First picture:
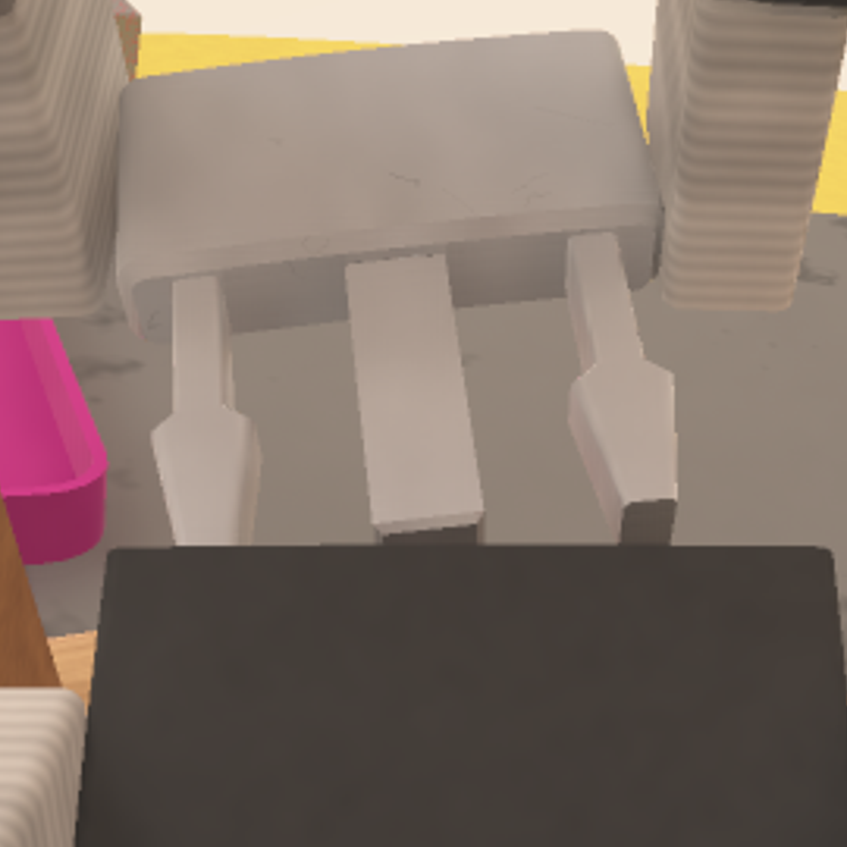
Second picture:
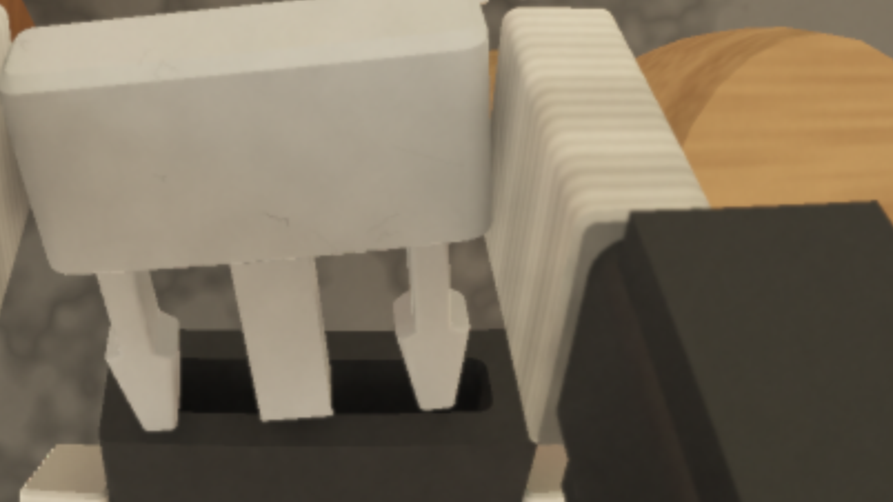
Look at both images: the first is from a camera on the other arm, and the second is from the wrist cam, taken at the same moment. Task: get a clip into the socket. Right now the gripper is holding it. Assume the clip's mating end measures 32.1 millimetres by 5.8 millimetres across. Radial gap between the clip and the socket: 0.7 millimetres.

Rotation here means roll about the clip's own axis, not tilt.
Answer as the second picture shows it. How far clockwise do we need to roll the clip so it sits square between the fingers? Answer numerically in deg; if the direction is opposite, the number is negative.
0

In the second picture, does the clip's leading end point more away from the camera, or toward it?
away
